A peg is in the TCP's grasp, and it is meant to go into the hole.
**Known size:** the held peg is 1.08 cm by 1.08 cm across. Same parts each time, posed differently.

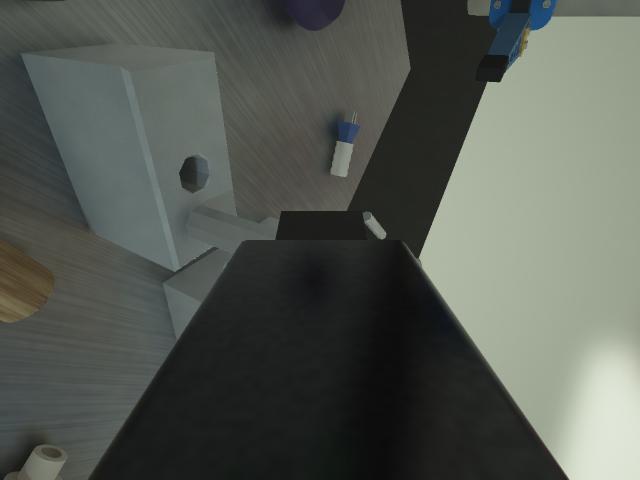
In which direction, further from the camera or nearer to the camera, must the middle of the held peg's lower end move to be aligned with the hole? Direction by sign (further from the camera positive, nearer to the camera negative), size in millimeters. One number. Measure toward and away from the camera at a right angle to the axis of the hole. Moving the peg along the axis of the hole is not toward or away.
-5.5

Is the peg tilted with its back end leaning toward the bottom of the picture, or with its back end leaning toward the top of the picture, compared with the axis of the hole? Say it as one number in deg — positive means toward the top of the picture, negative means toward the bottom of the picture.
1

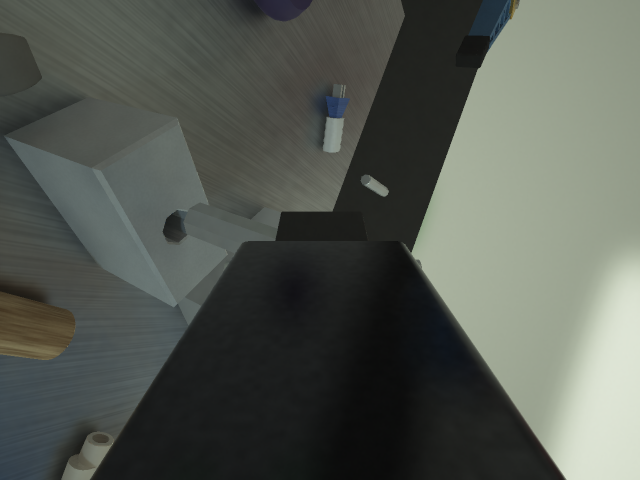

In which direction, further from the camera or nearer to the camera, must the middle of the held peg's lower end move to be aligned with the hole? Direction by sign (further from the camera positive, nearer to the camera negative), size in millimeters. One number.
6.3

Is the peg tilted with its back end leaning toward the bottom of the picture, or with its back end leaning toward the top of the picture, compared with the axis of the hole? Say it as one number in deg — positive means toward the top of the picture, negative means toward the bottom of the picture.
1

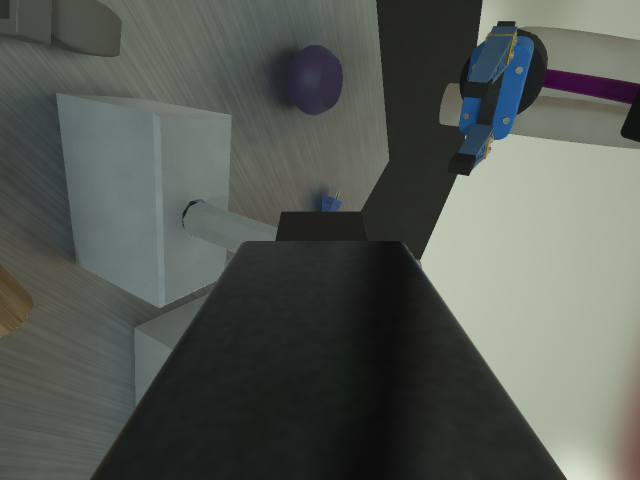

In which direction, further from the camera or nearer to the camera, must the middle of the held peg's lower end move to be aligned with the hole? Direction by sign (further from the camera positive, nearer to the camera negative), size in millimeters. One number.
4.6

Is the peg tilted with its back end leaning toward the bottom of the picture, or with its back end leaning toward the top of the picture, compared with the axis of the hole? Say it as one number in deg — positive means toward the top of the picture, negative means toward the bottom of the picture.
-1

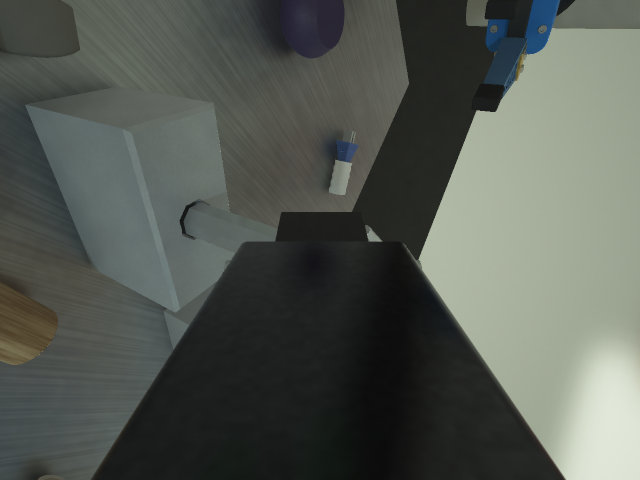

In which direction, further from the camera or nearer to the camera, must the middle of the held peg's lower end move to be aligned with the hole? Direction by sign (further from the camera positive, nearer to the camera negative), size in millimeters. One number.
0.0

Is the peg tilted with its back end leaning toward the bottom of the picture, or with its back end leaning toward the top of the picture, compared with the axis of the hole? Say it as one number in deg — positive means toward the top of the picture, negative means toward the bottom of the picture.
0

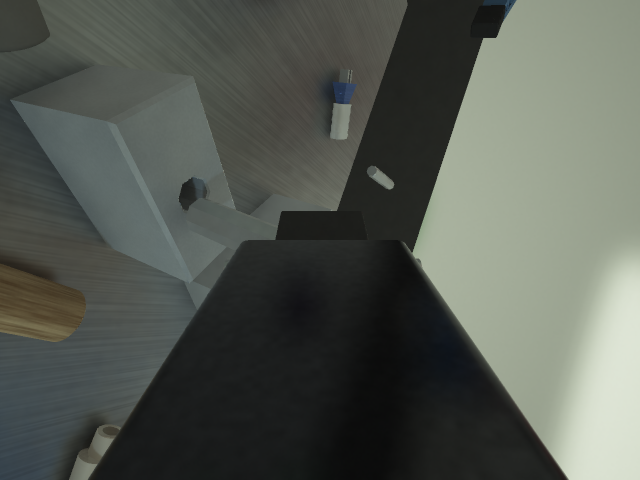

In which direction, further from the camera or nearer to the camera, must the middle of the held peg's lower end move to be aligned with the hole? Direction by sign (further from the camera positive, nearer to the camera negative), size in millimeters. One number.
1.1

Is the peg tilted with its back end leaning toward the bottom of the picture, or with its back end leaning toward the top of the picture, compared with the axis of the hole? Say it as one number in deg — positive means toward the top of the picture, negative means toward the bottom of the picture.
-3

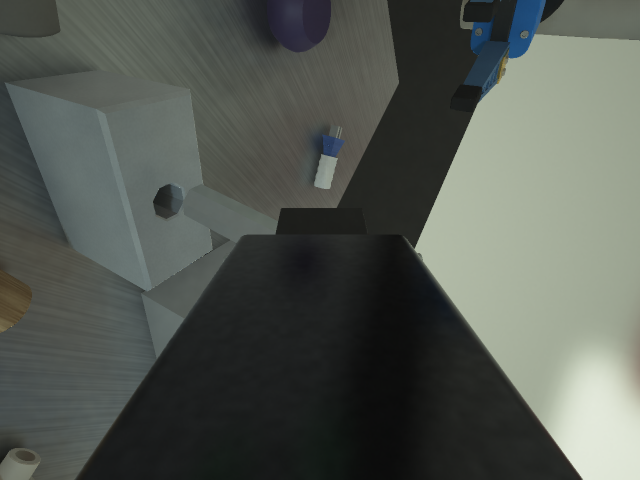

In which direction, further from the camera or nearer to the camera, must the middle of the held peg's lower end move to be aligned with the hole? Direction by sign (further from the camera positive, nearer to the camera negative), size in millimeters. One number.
2.4

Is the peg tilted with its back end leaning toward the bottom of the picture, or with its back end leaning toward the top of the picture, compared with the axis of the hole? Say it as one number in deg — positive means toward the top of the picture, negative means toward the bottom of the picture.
-5

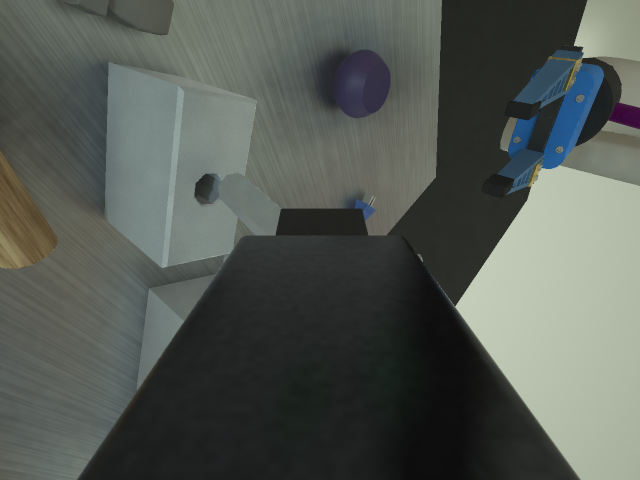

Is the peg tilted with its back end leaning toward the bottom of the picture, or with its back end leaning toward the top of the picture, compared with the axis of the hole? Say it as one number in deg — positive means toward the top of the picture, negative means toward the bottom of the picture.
-10

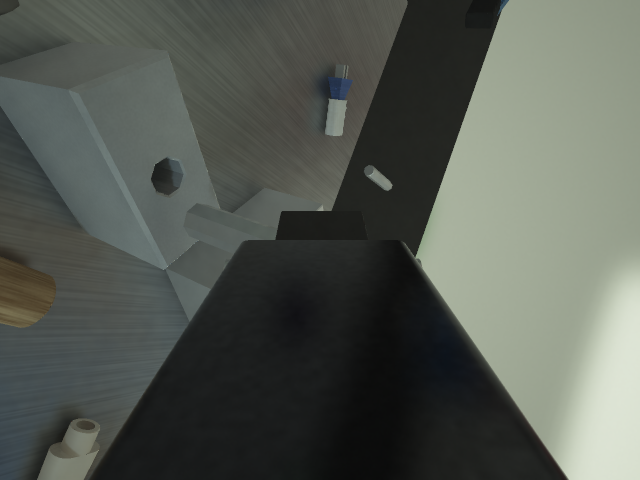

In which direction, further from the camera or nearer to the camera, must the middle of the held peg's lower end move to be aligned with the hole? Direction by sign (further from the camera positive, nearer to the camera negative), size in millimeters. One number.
-6.5

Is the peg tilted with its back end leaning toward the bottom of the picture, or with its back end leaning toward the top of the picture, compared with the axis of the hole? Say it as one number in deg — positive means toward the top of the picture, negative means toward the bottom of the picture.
0
